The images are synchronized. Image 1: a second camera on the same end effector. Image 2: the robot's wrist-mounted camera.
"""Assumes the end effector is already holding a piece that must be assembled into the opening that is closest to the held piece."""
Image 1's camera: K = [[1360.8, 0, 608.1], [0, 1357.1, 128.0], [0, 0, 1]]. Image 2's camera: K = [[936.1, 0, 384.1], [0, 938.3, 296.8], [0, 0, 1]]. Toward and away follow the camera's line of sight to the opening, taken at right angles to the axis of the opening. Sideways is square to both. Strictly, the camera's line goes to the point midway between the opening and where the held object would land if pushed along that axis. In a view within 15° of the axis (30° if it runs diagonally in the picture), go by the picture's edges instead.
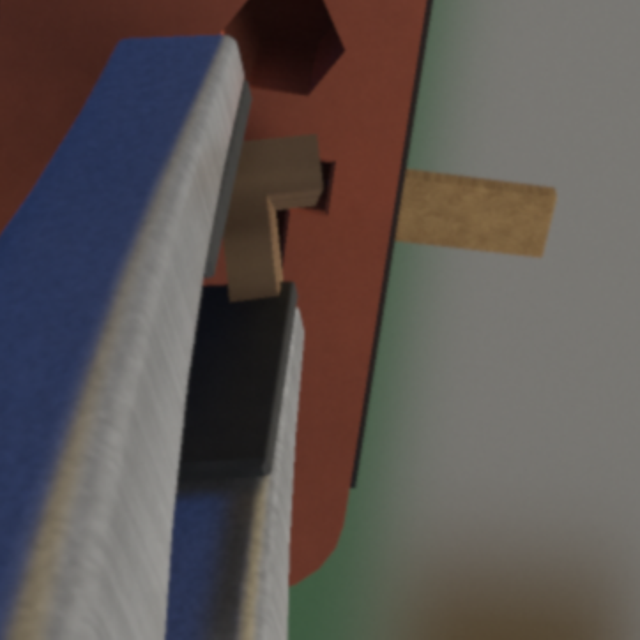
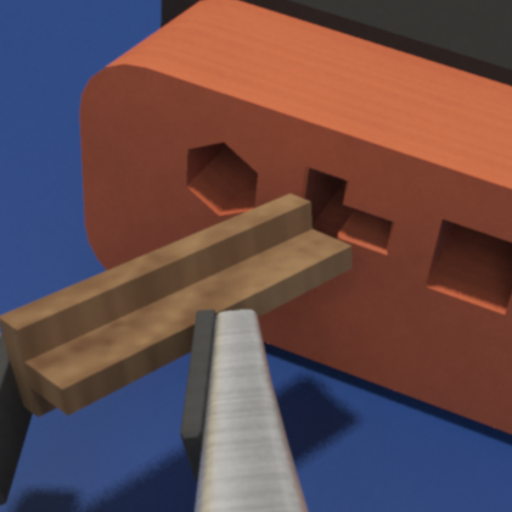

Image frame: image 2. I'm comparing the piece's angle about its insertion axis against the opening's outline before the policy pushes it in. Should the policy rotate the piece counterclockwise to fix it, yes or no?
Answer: No.
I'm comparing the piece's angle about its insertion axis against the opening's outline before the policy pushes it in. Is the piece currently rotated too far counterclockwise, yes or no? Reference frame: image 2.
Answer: Yes.
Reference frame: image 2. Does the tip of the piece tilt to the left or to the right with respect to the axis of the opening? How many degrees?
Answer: Right, 22 deg
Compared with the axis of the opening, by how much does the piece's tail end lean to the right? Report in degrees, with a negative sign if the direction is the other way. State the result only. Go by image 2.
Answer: -22
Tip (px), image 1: [260, 228]
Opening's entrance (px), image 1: [262, 212]
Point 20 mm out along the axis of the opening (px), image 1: [246, 281]
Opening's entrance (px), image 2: [345, 222]
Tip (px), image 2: [321, 243]
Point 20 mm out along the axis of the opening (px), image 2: [296, 293]
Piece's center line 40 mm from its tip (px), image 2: [98, 351]
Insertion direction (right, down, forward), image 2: [0.32, -0.57, 0.76]
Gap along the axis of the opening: 7.5 mm
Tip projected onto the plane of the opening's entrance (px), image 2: [339, 219]
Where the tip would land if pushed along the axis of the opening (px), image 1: [265, 204]
